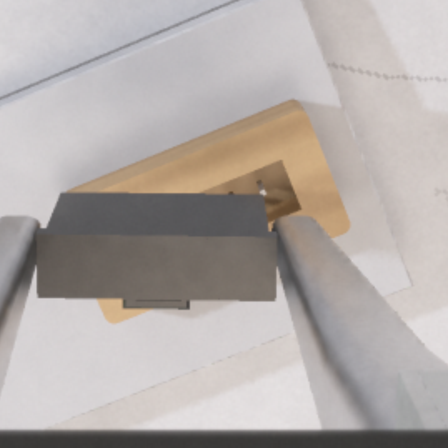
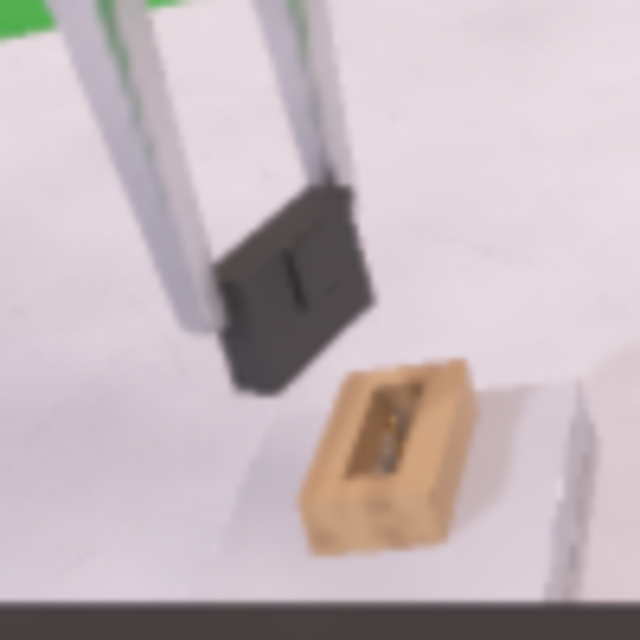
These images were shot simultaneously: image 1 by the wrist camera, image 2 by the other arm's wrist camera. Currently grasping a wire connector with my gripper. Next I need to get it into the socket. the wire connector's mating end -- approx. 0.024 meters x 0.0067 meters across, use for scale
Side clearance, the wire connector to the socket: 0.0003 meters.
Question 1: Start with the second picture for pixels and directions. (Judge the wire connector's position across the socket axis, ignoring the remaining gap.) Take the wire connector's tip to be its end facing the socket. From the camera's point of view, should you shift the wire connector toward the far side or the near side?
The far side
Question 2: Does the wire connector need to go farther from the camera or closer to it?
Farther from the camera, by 1.5 mm.
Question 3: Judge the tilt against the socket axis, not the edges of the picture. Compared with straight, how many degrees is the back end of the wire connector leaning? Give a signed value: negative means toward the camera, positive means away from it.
-2°
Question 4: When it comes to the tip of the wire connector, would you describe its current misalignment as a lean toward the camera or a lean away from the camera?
Away
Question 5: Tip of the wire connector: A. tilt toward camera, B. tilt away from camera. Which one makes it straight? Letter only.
A
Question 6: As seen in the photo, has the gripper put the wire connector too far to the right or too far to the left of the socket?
It has put it too far to the left.
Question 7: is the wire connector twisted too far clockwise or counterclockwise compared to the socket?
clockwise
